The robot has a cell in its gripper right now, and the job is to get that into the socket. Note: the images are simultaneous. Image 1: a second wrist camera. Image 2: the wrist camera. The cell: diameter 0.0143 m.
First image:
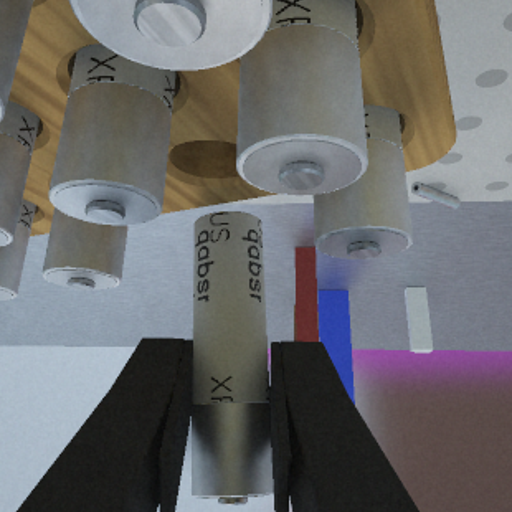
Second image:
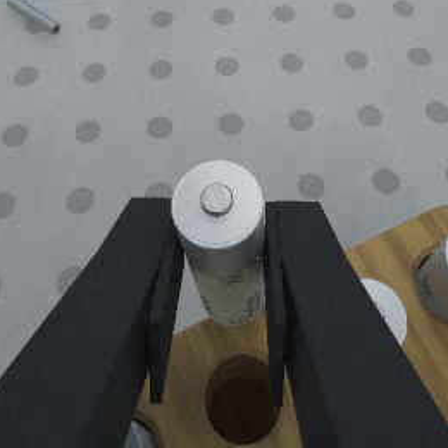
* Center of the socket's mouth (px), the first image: (212, 165)
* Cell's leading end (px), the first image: (228, 223)
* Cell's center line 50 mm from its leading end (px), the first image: (232, 495)
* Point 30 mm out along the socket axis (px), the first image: (202, 334)
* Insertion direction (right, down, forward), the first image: [0.02, -0.90, 0.44]
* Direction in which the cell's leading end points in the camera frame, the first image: [-0.03, -0.90, 0.44]
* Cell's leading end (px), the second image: (233, 291)
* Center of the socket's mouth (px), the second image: (243, 397)
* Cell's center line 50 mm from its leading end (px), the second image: (217, 201)
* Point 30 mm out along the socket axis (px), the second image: (246, 372)
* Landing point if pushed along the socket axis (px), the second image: (233, 295)
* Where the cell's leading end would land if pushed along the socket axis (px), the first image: (228, 208)

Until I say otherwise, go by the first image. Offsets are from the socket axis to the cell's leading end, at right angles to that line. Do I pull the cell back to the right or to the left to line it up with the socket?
left

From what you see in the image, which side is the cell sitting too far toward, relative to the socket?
The right

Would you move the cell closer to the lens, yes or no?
Yes

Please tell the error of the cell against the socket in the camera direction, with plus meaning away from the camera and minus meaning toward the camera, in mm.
+19.2 mm

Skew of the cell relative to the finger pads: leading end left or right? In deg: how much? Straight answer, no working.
Left, 3°

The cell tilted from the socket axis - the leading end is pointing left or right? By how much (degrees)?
Left, 3°

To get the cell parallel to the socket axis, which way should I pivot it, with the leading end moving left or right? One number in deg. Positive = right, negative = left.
+3

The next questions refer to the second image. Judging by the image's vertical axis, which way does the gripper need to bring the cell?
Down

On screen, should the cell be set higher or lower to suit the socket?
lower
